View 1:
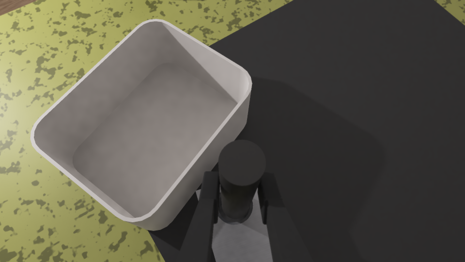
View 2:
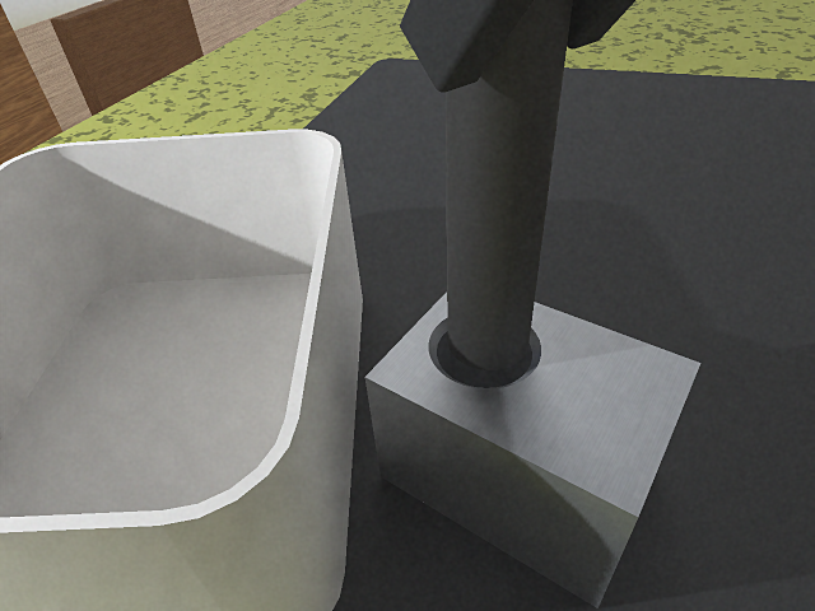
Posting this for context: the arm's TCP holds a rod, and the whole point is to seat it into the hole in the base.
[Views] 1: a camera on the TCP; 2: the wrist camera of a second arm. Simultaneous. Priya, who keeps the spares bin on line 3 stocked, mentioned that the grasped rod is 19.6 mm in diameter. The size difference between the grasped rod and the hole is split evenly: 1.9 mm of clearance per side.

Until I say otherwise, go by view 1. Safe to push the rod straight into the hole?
Yes. It's lined up and straight, so guide it straight in.
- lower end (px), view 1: (235, 204)
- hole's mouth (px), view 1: (234, 205)
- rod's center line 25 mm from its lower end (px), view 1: (236, 198)
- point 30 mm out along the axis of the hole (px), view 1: (235, 197)
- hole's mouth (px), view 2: (484, 345)
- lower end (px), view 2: (487, 340)
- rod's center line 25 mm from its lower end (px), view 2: (492, 257)
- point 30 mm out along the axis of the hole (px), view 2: (489, 245)
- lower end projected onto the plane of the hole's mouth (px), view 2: (487, 344)
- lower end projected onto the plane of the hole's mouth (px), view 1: (235, 205)
